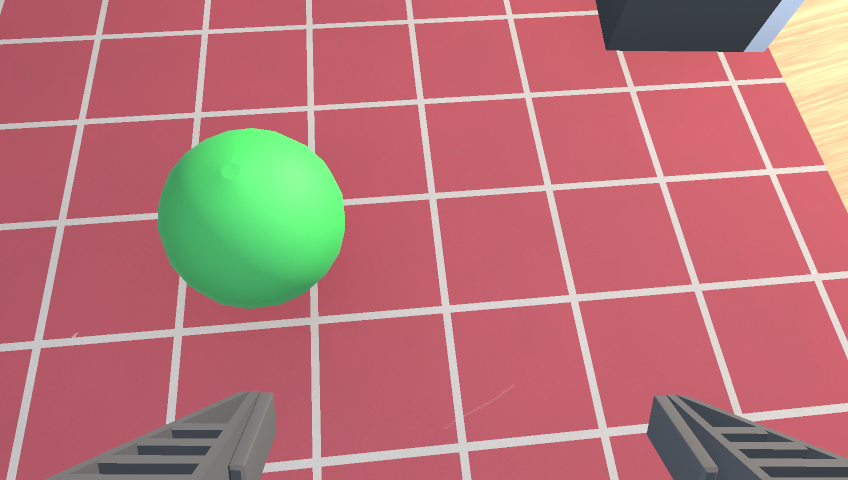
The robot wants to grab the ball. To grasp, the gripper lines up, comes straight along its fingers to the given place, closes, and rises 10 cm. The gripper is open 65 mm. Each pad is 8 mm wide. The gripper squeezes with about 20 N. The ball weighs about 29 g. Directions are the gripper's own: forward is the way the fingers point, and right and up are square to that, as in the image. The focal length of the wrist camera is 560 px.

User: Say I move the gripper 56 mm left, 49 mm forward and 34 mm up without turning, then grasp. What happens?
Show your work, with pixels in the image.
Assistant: Open fingertips: (72, 154) and (353, 160)
Their height above the table: 38 mm
Way in: clear.
The fingers overlap it by 13 mm from their tips.
They meet a corner or a slope.
That's too steep for friction to hold.
Answer: It slips out of the fingers as they lift.

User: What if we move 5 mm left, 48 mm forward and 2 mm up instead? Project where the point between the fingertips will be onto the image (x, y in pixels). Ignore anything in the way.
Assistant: (428, 288)

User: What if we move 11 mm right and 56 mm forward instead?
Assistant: (486, 282)
